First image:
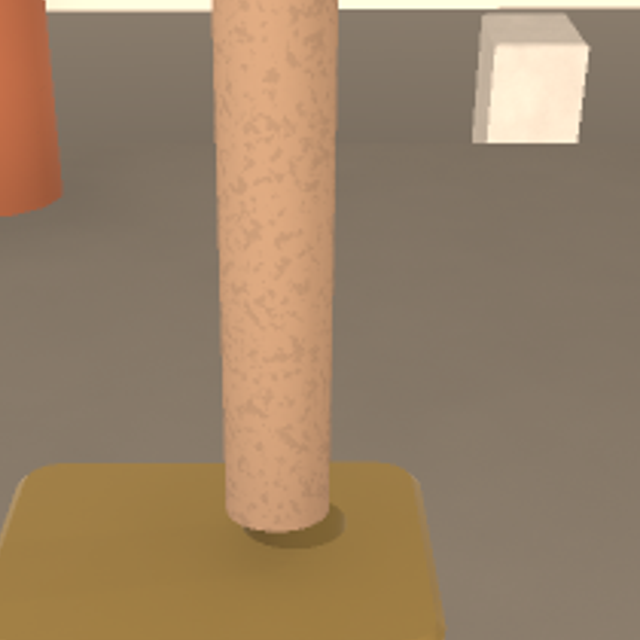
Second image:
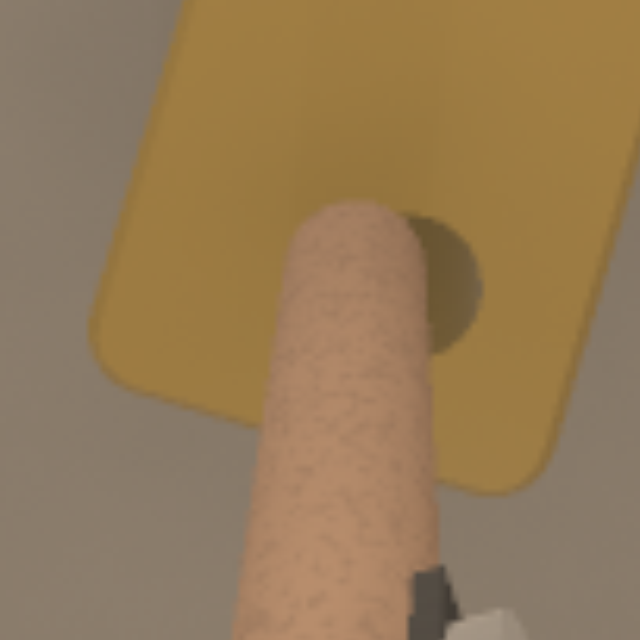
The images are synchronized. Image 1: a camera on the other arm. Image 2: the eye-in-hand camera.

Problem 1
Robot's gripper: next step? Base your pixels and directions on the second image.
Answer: Tilt the grasped pin's tail end 3° to the left, pivoting on its tip. Shift the grasped pin 5.0 mm to the right and 2.8 mm further from the camera. Then guide it straight in.
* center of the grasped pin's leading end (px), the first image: (277, 507)
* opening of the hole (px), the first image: (294, 521)
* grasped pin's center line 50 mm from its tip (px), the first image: (275, 50)
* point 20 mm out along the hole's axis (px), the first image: (294, 371)
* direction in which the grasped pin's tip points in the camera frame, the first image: [0.02, 0.85, 0.53]
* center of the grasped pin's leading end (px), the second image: (354, 270)
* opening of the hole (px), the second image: (409, 287)
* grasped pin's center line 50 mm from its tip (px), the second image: (339, 601)
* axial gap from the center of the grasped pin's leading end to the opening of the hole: 5.1 mm
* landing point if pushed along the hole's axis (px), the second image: (358, 248)
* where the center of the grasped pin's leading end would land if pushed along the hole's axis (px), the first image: (277, 544)

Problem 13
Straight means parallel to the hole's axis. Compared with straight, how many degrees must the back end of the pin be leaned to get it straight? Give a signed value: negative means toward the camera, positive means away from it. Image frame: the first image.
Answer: -3°

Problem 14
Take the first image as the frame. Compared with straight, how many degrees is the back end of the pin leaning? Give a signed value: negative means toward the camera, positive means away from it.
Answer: +3°
